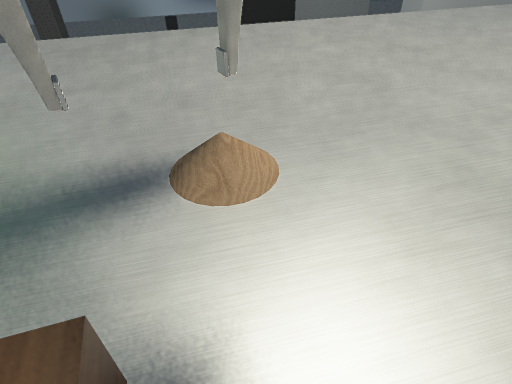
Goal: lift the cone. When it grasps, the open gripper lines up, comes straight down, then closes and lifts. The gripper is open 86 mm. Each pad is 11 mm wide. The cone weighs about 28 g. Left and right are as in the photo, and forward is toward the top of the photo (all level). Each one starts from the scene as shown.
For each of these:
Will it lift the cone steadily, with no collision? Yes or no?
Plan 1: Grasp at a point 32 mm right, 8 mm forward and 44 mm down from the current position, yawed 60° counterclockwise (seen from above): No
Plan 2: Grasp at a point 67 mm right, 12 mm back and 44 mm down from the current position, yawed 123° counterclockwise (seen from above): No
